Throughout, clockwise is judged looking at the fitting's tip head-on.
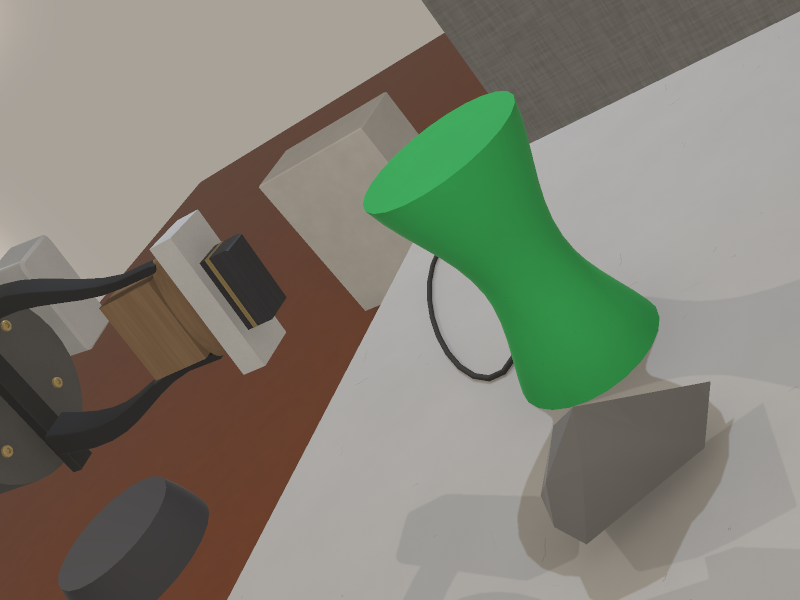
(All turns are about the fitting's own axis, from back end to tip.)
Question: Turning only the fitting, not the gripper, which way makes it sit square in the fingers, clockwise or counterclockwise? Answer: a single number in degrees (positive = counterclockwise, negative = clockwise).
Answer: 5
